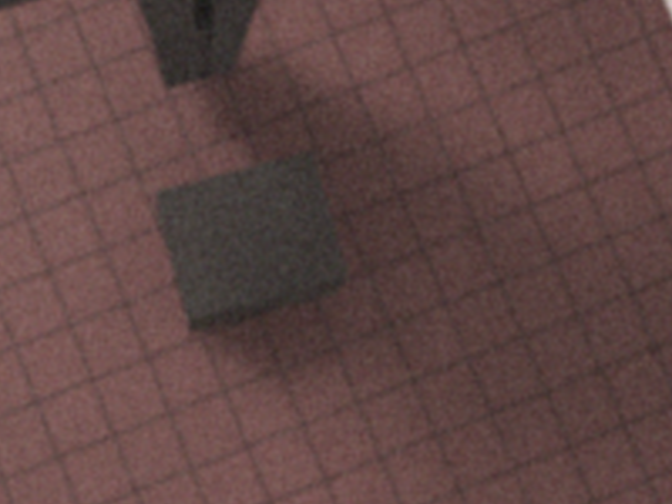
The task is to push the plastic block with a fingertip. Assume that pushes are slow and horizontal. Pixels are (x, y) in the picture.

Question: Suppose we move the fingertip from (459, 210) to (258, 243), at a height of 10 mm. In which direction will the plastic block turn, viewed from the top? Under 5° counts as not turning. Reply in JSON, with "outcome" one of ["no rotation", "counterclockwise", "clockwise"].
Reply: {"outcome": "no rotation"}
